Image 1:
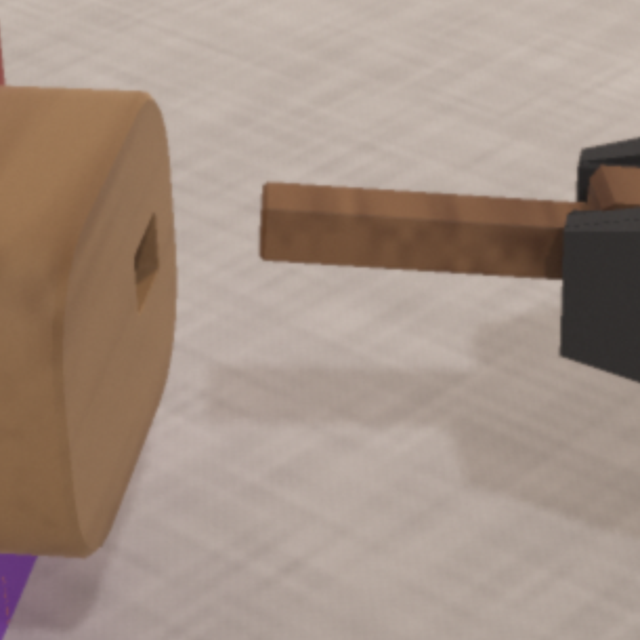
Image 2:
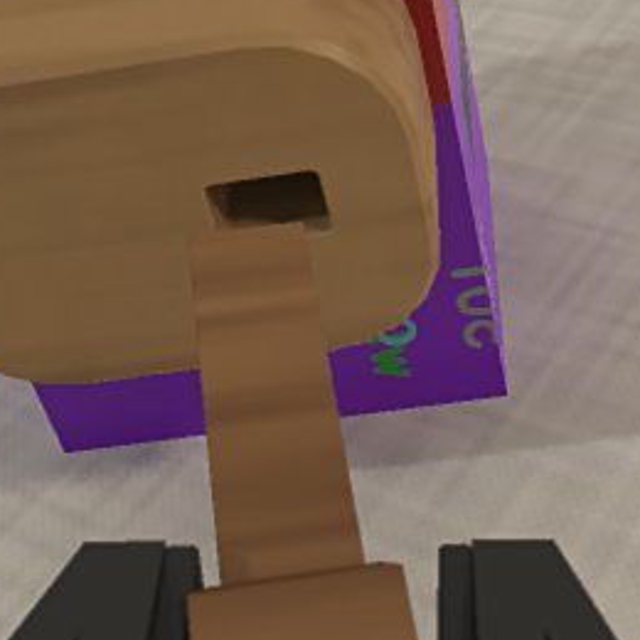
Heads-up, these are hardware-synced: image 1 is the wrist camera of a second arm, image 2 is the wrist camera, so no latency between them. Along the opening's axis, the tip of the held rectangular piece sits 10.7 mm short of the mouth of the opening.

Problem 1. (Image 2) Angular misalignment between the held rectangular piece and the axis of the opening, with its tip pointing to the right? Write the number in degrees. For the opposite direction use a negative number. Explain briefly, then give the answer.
Tip at (247, 249)
30 mm back along its center line: (298, 622)
If it were straight, that would be at (201, 604)
The difference has a component of 99.7 px to the right
At about 18.5 px/mm, that's 99.7 / 18.5 = 5.4 mm
Its back end leans asin(5.4 / 30) = 10° that way, so its tip points to the left
So: -10

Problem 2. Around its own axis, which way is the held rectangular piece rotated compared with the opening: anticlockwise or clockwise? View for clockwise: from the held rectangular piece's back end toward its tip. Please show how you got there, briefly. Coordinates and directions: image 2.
Across its tip, its midline runs from (194, 255) to (300, 243)
Matched to the opening, that would run from (196, 262) to (298, 236)
So it's rolled about 10° clockwise
So: Clockwise

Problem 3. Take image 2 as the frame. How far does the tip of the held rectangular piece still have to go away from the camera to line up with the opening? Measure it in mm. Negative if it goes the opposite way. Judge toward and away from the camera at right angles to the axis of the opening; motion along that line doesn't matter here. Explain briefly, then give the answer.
Image 2: tip at (247, 249), opening at (268, 209)
Image 1: tip at (260, 220), opening at (147, 263)
Let g be the gap along the axis, d the offset away from image 2's camera, and s the offset to the right in image 2
s ≈ -1.2 mm
In image 2 it looks 2.9 mm out along the axis: 0.62 g + 0.79 d + 0.01 s = 2.9
In image 1 it looks 10.0 mm out along the axis: 0.98 g + 0.04 d + 0.21 s = 10.0
Solving: g = 10.7 mm, d = -4.7 mm
So: 4.7

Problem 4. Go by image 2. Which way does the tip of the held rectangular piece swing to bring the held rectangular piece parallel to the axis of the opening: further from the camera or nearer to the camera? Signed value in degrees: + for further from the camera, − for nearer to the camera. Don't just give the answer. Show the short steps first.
If it were straight, the held rectangular piece would be seen about 40° from end-on
It's seen about 43° from end-on
Its back end leans 43 - 40 = 3° further from the camera, so its tip points nearer to the camera
So: 3

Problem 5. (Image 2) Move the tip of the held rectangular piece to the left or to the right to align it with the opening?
Right

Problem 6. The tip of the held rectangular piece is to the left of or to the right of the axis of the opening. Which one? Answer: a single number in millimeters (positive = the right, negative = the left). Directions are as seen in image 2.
-1.2
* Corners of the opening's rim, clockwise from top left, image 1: (155, 210), (159, 268), (138, 317), (134, 257)
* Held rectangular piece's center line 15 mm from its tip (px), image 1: (426, 231)
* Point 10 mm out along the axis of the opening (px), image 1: (254, 268)
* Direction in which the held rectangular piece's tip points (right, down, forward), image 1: [-1.00, -0.06, -0.05]
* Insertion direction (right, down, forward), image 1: [-0.99, -0.06, 0.14]
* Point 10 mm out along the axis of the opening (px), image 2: (258, 294)
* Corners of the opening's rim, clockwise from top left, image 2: (202, 187), (317, 170), (333, 231), (222, 247)
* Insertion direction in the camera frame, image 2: [0.00, -0.61, 0.79]
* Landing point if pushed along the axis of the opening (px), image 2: (259, 160)
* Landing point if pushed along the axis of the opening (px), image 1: (144, 215)

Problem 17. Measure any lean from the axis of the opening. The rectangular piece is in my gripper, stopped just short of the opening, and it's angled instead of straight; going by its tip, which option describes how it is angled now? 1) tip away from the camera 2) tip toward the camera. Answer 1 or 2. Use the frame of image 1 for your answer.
2

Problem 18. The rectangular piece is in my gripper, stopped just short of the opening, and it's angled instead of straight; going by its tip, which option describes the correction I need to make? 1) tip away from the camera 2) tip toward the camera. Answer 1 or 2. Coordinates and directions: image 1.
1

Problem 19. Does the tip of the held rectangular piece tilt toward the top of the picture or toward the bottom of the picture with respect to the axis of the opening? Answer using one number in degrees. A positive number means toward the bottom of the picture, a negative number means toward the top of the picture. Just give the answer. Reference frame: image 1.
-1
